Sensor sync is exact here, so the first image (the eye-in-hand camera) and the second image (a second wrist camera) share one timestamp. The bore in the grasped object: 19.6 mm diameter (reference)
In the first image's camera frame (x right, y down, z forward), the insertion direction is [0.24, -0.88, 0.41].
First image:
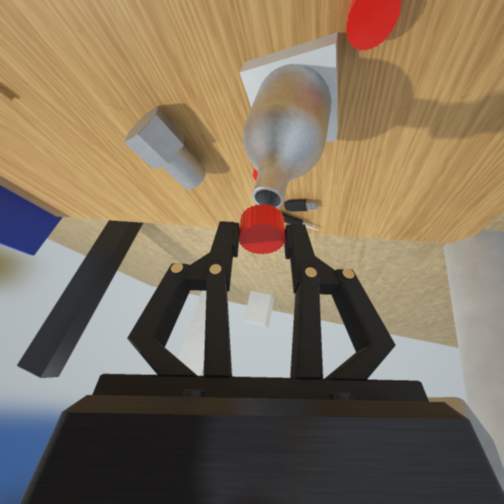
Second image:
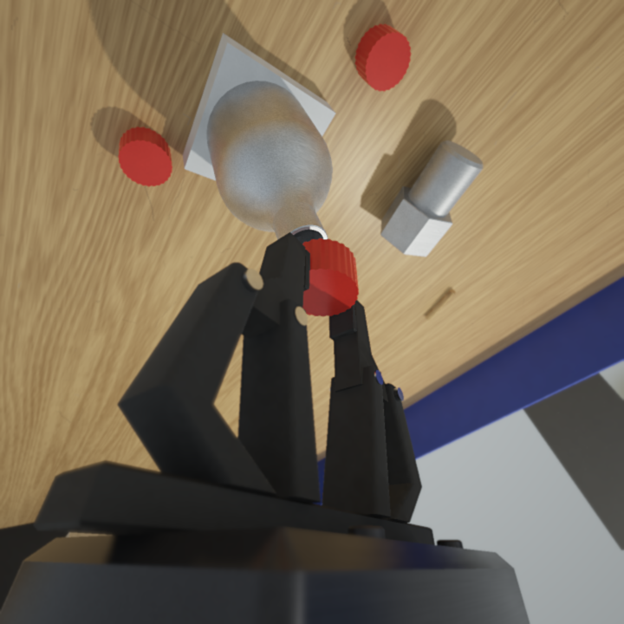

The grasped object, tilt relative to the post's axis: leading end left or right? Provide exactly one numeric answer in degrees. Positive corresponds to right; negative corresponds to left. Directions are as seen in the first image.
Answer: -11
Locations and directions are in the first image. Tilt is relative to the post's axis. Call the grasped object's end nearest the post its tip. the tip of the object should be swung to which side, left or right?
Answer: right
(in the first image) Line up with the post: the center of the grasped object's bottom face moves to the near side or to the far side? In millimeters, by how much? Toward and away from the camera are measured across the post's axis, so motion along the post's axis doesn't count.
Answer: near side, 2.8 mm
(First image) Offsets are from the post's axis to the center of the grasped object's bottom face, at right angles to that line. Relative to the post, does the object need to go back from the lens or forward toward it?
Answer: Forward toward the lens, 2.8 mm.
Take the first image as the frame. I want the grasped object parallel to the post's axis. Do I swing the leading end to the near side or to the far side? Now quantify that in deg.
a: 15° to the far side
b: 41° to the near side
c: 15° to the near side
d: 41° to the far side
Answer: c
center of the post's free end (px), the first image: (267, 199)
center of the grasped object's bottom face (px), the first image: (262, 221)
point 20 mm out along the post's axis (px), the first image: (259, 229)
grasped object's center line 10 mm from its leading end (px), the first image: (262, 235)
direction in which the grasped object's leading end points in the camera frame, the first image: [0.01, -0.79, 0.61]
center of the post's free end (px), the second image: (305, 245)
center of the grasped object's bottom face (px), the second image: (322, 265)
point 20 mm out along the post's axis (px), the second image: (322, 284)
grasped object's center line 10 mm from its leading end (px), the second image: (322, 286)
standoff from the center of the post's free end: 12.8 mm
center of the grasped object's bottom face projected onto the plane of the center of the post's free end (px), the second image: (311, 240)
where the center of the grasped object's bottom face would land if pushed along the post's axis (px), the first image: (267, 202)
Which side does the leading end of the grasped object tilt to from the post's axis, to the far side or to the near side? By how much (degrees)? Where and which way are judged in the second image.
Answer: far side, 8°
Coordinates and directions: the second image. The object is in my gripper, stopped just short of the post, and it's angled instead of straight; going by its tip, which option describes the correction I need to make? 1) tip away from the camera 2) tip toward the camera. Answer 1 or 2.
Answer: 2
